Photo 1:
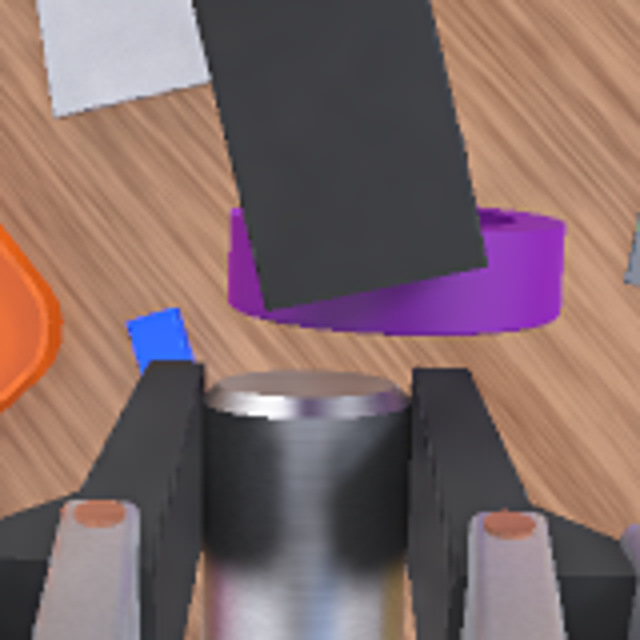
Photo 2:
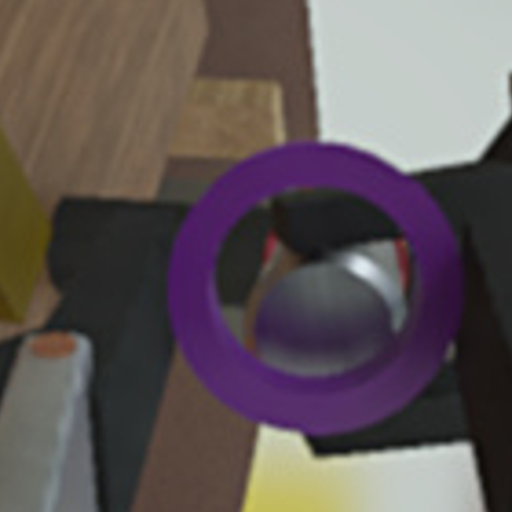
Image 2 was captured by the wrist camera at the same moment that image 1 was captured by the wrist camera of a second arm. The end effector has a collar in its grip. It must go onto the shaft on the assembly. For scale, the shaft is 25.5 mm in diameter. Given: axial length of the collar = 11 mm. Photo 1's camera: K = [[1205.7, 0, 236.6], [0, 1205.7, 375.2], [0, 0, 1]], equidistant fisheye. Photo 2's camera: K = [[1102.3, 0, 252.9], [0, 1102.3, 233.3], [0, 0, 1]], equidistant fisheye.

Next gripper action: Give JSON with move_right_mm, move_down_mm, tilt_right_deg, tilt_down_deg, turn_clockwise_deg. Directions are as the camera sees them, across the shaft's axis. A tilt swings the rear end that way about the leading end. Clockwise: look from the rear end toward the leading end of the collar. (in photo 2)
{"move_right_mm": 1.2, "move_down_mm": 10.3, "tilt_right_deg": -4, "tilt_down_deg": 1, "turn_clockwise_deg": 0}
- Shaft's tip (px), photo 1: (307, 382)
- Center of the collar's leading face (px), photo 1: (394, 305)
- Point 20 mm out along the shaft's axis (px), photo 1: (308, 216)
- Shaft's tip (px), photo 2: (324, 333)
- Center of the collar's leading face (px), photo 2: (314, 278)
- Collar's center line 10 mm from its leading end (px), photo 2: (315, 291)
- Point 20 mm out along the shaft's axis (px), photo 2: (318, 368)
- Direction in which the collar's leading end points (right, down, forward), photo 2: [0.03, -0.13, 0.99]
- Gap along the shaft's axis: 9.5 mm
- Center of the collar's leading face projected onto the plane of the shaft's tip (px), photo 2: (317, 266)
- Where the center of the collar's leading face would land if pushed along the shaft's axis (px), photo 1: (392, 383)
